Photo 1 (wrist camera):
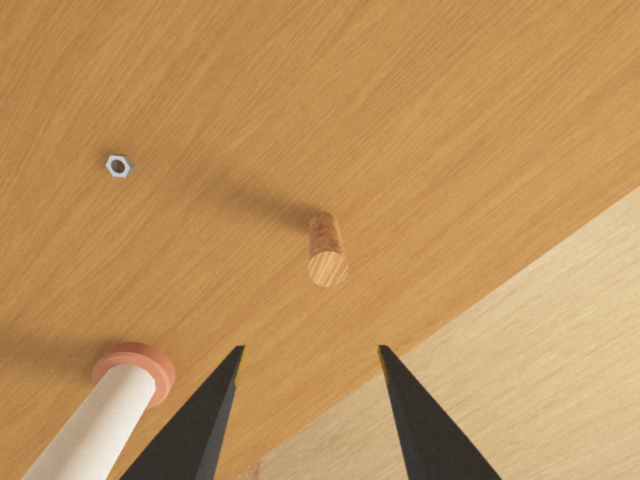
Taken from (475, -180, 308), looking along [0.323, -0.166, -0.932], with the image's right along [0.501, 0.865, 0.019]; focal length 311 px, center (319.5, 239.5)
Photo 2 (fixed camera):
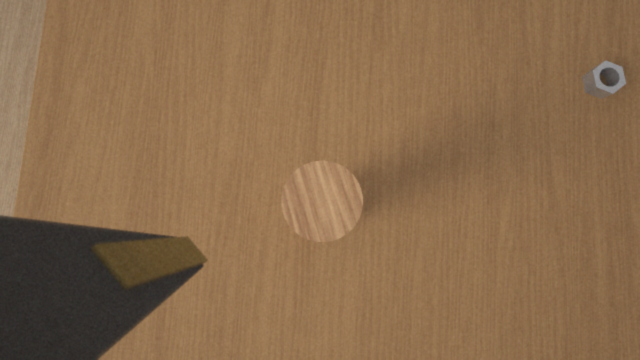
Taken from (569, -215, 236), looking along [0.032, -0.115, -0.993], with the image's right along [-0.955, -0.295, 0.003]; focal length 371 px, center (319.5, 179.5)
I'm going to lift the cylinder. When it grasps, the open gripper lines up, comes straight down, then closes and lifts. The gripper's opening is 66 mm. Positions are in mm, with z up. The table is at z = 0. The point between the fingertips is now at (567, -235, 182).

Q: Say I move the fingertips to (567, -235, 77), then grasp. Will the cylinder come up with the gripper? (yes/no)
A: yes

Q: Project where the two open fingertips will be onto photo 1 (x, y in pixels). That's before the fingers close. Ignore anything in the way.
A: (272, 259) and (353, 259)
